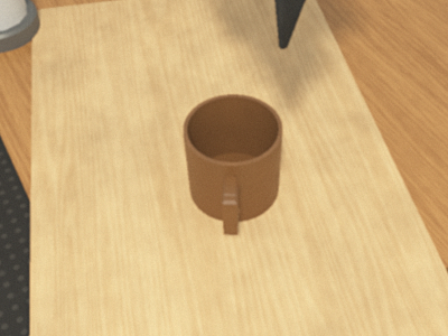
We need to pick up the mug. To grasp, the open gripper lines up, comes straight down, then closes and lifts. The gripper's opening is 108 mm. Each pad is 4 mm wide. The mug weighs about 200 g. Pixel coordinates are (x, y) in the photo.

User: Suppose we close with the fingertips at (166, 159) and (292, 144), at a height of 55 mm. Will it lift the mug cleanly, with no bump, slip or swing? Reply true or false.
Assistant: true
